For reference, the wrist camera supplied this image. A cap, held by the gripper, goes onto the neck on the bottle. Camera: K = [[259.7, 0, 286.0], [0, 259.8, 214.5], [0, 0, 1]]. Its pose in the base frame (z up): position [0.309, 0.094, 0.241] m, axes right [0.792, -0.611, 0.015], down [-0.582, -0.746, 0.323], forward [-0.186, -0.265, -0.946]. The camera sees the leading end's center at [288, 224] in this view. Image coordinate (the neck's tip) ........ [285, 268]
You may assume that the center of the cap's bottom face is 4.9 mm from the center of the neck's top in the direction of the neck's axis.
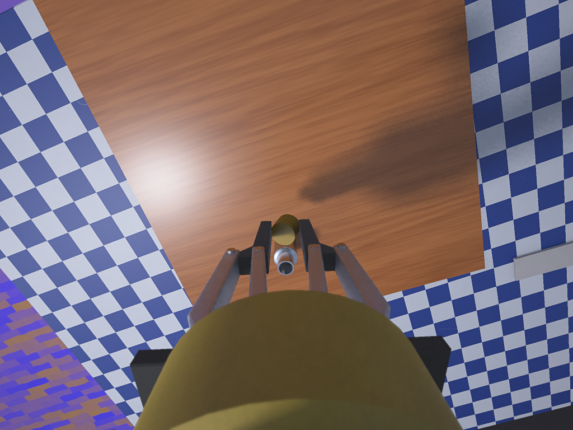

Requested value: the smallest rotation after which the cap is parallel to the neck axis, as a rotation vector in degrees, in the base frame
[6, 20, 0]
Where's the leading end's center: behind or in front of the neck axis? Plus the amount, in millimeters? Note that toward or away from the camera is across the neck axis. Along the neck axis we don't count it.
In front, 40.5 mm
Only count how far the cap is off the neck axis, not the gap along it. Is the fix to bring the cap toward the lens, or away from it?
Away from the lens, 40.5 mm.
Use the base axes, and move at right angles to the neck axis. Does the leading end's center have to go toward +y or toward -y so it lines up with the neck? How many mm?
-y, 30.8 mm
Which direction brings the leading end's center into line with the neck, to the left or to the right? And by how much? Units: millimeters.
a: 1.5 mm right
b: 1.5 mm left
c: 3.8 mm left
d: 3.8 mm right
c
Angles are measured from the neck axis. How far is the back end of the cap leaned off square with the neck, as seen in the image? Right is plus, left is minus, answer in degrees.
-20°
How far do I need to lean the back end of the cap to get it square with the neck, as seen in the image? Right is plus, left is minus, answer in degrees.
20°
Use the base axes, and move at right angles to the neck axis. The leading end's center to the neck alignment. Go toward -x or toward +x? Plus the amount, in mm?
-x, 26.7 mm
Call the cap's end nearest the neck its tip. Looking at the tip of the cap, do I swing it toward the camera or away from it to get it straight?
Away
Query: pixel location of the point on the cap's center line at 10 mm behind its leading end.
[284, 231]
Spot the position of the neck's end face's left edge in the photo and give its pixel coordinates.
[277, 268]
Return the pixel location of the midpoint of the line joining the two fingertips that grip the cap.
[285, 227]
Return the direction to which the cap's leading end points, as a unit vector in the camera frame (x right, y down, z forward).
[0.32, -0.43, 0.85]
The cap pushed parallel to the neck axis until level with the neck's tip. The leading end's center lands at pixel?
[288, 222]
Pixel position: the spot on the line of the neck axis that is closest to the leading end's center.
[285, 271]
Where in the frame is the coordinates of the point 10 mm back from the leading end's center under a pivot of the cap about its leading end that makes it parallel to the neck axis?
[289, 229]
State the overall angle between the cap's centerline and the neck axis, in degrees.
21°
